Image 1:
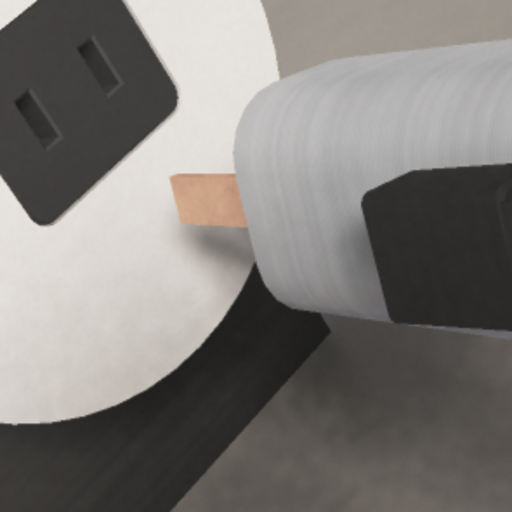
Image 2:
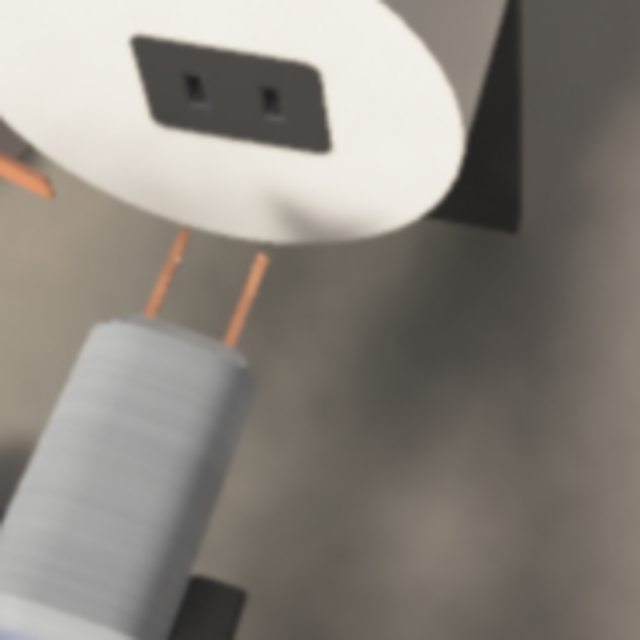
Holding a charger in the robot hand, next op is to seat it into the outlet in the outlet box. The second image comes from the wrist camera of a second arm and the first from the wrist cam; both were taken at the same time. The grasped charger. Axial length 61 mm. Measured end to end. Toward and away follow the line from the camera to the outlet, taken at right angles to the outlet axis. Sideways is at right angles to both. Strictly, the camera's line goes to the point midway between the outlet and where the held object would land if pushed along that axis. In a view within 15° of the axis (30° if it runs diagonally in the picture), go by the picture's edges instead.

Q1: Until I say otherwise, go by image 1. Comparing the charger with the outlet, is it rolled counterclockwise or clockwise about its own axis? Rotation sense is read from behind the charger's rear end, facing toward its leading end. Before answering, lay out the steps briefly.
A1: Across its leading end, its midline runs from (209, 159) to (220, 205)
Matched to the outlet, that would run from (203, 163) to (226, 201)
So it's rolled about 19° clockwise
Answer: clockwise
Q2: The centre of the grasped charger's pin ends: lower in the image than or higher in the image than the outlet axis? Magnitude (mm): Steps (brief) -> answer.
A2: Leading end at (214, 182), outlet at (70, 92)
Gap along the axis ≈ 16.3 mm
Pushed straight in, it lands at (144, 187)
Its miss has a component of 104.3 px toward the bottom of the picture
Scale that way ≈ 7.18 px/mm
Offset = 104.3 / 7.18 = 14.5 mm
Answer: 14.5 mm lower
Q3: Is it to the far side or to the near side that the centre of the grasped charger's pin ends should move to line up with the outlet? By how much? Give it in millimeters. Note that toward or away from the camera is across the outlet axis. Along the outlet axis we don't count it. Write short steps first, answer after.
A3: Image 1: leading end at (214, 182), outlet at (70, 92)
Image 2: leading end at (222, 248), outlet at (233, 97)
Let g be the gap along the axis, d the offset away from image 1's camera, and s the offset downward in image 1
s ≈ 14.5 mm
In image 1 it looks 16.2 mm out along the axis: 0.52 g + 0.85 d - 0.07 s = 16.2
In image 2 it looks 22.3 mm out along the axis: 0.84 g + 0.08 d + 0.54 s = 22.3
Solving: g = 16.2 mm, d = 10.3 mm
Answer: 10.3 mm to the near side
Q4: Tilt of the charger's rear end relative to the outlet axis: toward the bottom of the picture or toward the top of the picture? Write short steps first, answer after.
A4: Leading end at (214, 182)
20 mm back along its center line: (321, 183)
If it were straight, that would be at (319, 175)
The difference has a component of 8.8 px toward the bottom of the picture
At about 8.54 px/mm, that's 8.8 / 8.54 = 1.0 mm
Its rear end leans asin(1.0 / 20) = 3° that way, so its leading end points toward the top of the picture
Answer: down
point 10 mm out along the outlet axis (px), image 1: (109, 84)
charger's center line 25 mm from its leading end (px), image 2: (160, 398)
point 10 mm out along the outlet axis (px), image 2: (210, 148)
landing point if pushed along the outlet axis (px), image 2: (257, 164)
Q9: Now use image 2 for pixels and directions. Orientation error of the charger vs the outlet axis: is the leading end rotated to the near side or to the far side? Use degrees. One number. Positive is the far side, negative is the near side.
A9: -3
